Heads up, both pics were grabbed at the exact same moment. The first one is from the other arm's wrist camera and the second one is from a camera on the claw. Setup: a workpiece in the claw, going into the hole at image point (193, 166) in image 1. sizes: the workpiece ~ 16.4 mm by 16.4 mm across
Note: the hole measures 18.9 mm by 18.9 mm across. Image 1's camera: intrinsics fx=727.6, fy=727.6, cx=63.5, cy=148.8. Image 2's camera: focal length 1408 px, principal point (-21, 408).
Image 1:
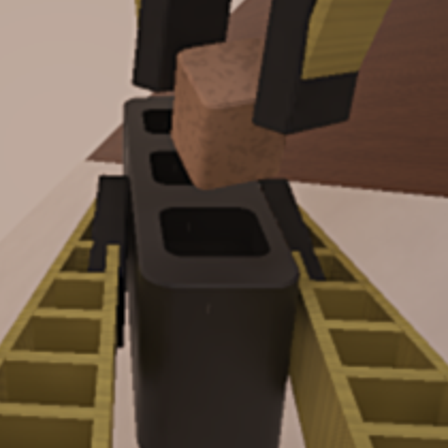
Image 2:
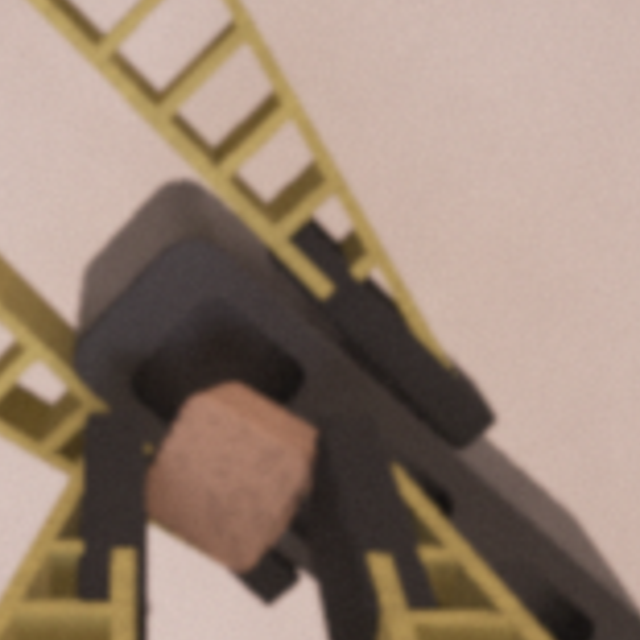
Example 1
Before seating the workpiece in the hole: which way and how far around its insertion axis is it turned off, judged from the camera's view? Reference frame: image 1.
counterclockwise 14°
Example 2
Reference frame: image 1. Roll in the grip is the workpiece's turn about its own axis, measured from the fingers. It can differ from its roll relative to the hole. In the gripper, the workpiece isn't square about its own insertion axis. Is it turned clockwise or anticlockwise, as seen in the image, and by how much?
clockwise, 30°
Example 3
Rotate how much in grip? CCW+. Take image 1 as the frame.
+30°
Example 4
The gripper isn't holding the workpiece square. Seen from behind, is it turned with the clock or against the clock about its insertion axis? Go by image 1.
It's turned with the clock.
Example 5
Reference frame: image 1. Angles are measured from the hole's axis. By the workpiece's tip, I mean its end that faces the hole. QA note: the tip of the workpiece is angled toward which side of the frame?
Left
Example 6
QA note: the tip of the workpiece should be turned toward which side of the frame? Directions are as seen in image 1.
Right
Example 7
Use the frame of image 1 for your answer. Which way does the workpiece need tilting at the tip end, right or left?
Right
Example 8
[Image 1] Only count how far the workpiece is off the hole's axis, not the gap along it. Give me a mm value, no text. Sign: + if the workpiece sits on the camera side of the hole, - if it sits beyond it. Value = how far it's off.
20.6
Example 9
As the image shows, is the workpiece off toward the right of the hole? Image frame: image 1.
Yes
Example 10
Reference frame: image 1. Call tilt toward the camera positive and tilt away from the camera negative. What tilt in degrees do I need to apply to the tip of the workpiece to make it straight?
+21°
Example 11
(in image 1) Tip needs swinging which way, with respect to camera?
Toward the camera.
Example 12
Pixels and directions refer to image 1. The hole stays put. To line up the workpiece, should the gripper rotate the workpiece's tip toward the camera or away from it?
Rotate the tip 21° toward the camera.
